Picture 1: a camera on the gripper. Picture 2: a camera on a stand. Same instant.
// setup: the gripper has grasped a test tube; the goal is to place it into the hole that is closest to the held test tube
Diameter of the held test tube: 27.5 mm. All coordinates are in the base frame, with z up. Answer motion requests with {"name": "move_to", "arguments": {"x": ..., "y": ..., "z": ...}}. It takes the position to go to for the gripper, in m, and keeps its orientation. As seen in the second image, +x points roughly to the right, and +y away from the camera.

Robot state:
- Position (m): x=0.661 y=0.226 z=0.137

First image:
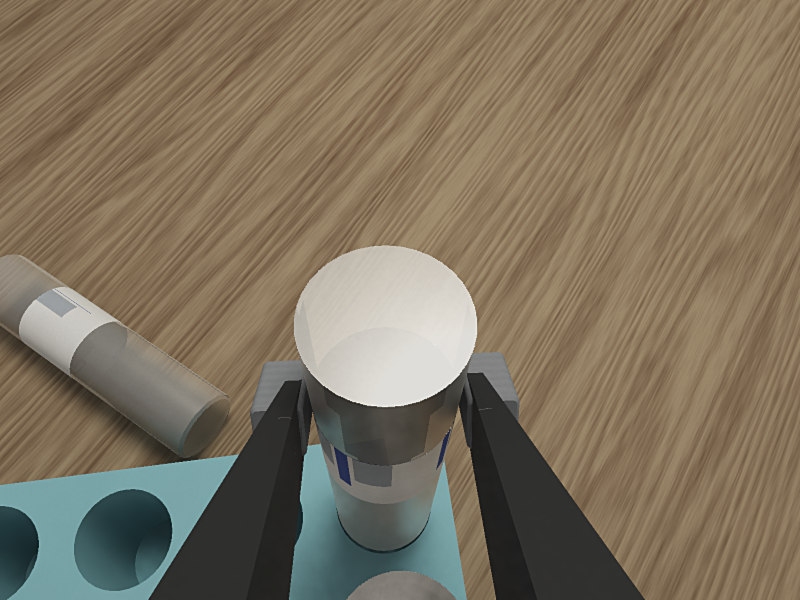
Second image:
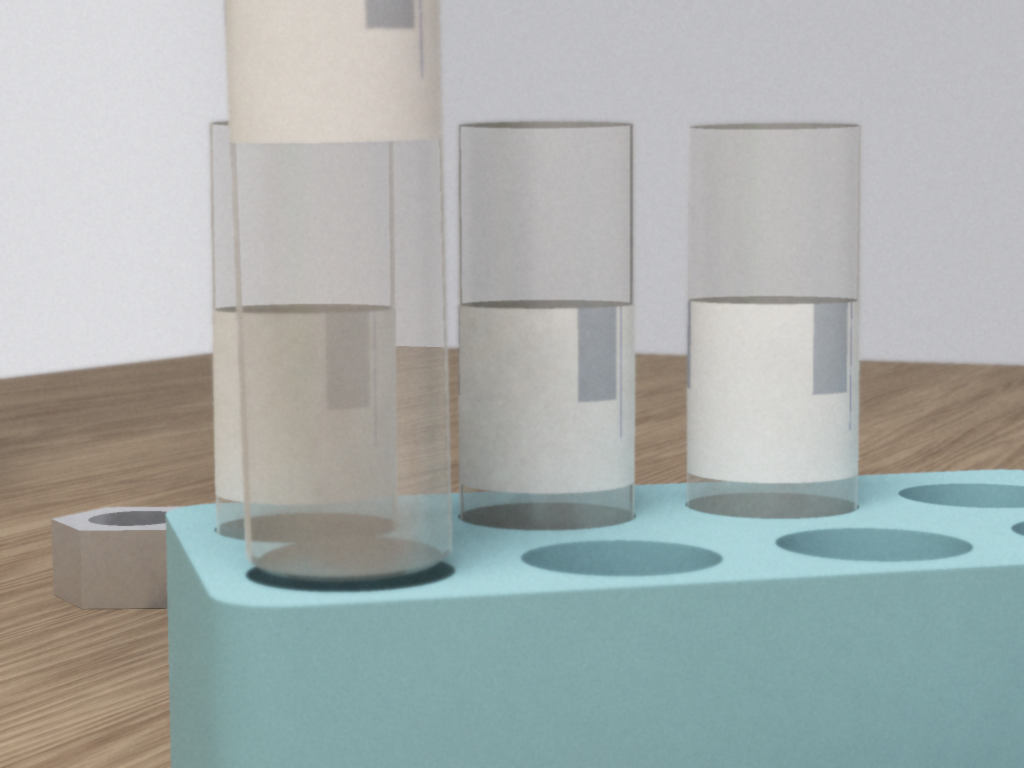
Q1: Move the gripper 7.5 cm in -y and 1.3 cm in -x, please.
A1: {"name": "move_to", "arguments": {"x": 0.648, "y": 0.151, "z": 0.137}}
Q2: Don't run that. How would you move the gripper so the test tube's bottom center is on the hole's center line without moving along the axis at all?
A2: {"name": "move_to", "arguments": {"x": 0.661, "y": 0.226, "z": 0.137}}
